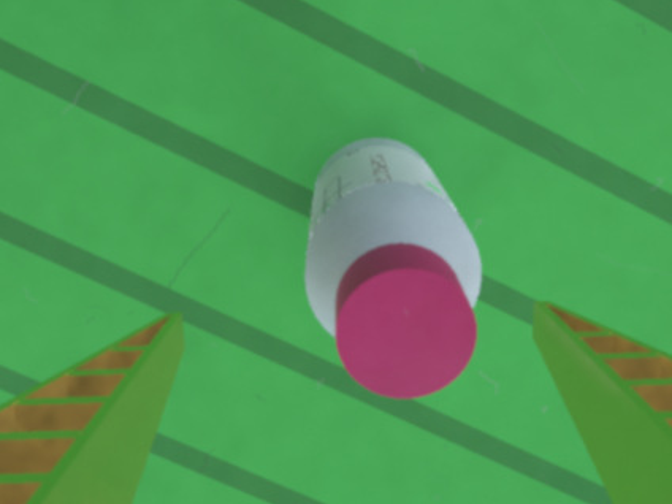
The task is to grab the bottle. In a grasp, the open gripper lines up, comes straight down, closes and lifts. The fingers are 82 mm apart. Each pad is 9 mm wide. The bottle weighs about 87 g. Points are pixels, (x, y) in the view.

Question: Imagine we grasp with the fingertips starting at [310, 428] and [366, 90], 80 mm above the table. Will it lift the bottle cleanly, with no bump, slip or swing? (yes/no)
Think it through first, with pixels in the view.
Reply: Way in: clear.
The fingers overlap it by 22 mm from their tips.
They meet a corner or a slope.
That's too steep for friction to hold.
Answer: no
